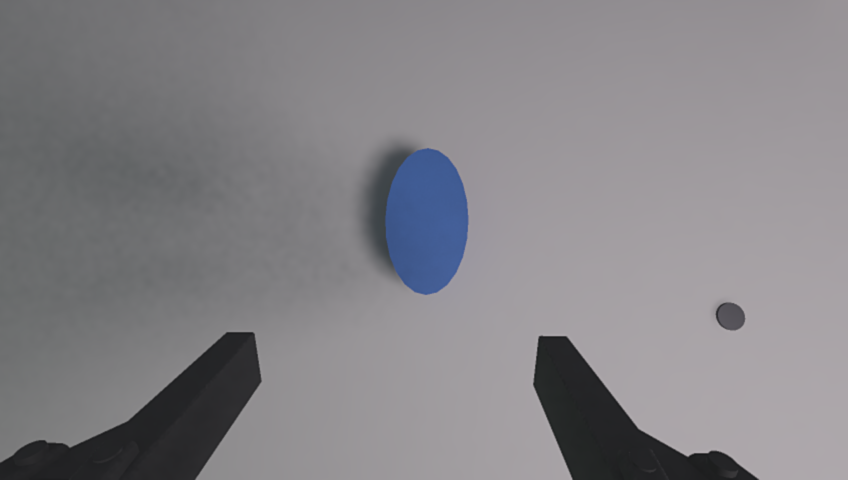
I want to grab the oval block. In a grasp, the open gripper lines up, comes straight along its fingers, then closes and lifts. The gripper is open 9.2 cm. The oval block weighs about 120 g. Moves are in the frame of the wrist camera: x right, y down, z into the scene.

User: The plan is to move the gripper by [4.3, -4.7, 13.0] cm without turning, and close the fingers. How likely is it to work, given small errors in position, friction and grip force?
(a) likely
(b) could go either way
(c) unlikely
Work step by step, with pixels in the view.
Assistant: Open fingertips: [406, 229] and [537, 230]
Their height above the table: 1.7 cm
Way in: a finger hits the oval block at [390, 251].
Answer: c

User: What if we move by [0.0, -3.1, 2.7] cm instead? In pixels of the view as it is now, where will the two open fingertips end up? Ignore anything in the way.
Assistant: [289, 260] and [514, 262]

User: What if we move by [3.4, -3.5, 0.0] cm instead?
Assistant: [360, 254] and [638, 257]

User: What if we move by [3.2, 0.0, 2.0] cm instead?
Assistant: [363, 341] and [601, 344]

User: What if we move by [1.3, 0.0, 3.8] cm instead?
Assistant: [329, 329] and [538, 331]

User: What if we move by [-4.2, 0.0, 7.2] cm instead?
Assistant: [242, 313] and [413, 315]

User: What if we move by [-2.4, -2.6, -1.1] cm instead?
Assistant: [162, 284] and [468, 287]

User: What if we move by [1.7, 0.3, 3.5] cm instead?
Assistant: [336, 338] and [550, 340]

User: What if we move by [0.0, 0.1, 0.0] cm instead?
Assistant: [258, 361] and [535, 365]
